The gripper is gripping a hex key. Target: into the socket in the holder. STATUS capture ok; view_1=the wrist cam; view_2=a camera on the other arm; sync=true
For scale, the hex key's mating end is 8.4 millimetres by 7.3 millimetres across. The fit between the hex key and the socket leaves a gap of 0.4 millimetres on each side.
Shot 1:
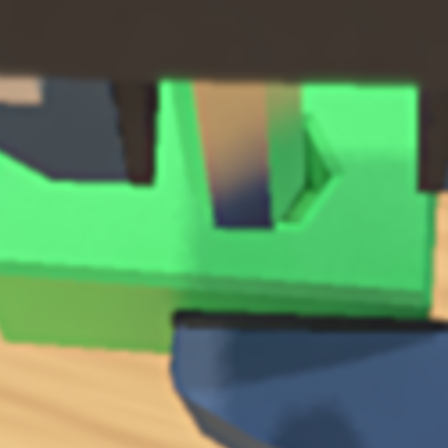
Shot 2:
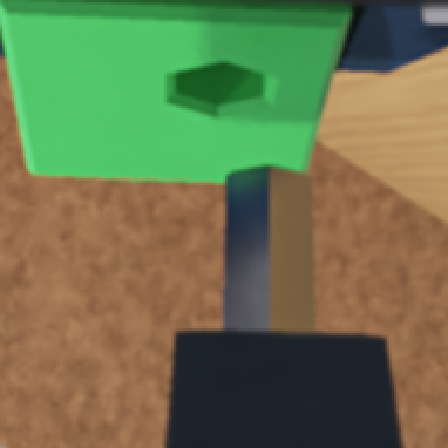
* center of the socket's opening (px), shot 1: (272, 168)
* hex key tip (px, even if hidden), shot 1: (245, 184)
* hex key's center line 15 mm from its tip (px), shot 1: (237, 100)
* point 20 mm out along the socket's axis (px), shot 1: (272, 58)
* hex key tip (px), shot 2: (268, 179)
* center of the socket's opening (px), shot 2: (220, 90)
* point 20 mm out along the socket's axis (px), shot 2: (215, 316)
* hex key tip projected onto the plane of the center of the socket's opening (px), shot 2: (268, 100)
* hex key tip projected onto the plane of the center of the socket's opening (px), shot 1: (246, 220)
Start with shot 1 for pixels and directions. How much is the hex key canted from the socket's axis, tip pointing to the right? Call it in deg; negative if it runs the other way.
1
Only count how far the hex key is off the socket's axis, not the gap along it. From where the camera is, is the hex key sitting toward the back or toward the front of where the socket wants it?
front
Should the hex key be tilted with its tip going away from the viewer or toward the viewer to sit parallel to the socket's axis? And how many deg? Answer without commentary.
0°
